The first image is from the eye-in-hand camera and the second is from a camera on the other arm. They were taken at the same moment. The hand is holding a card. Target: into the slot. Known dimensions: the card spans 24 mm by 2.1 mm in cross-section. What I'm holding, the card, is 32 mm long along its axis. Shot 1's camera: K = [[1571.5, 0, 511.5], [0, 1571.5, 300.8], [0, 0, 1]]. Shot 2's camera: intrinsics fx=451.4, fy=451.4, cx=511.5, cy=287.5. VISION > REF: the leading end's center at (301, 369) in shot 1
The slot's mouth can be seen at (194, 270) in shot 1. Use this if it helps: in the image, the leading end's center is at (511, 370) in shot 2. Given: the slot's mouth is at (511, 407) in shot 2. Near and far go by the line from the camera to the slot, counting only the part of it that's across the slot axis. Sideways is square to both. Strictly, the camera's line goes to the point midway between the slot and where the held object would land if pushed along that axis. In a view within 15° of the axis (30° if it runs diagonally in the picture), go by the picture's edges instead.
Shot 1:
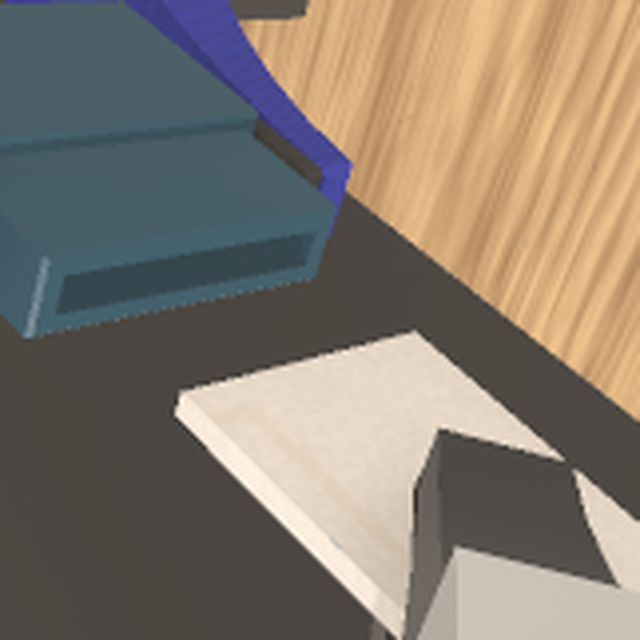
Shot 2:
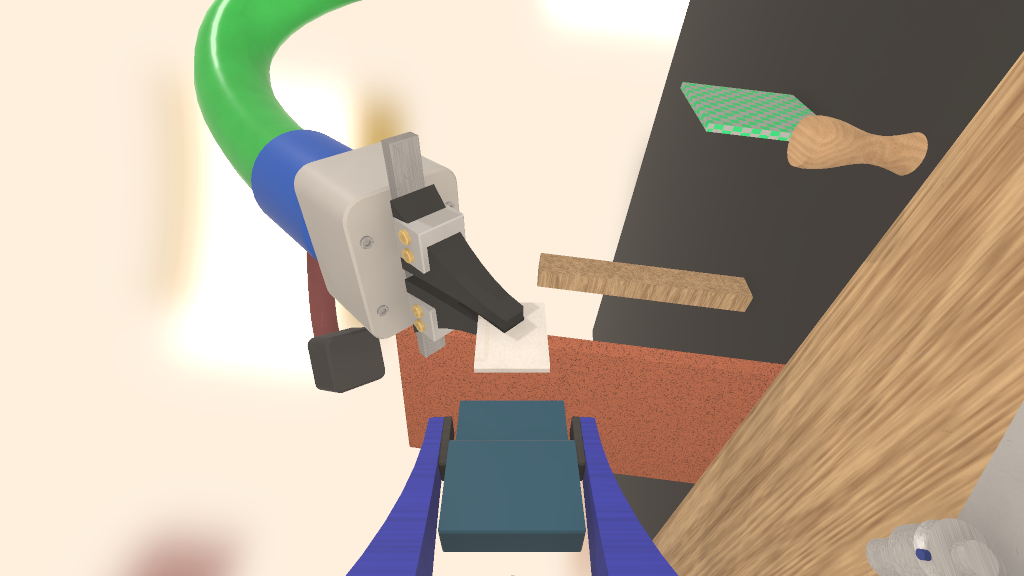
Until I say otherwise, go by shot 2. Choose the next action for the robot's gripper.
It's lined up and straight, so guide it straight in.
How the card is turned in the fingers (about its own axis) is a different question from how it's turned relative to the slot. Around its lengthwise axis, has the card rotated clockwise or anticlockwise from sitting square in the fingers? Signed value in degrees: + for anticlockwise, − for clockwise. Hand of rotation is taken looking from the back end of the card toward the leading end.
0.0
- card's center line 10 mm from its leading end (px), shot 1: (385, 446)
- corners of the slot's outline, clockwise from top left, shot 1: (64, 275), (316, 230), (305, 265), (55, 315)
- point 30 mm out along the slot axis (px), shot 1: (437, 494)
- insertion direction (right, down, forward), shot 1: [-0.68, -0.55, 0.48]
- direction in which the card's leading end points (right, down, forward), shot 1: [-0.68, -0.55, 0.48]
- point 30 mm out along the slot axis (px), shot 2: (511, 335)
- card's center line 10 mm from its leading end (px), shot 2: (511, 347)
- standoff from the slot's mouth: 14.1 mm
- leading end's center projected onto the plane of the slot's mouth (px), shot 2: (511, 407)
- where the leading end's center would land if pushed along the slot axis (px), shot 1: (194, 270)
